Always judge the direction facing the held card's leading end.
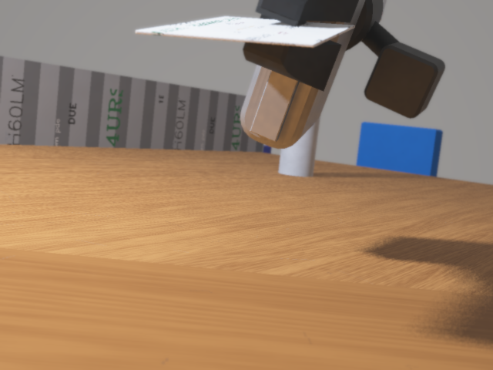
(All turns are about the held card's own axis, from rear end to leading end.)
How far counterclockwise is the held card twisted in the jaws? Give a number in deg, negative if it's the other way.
16
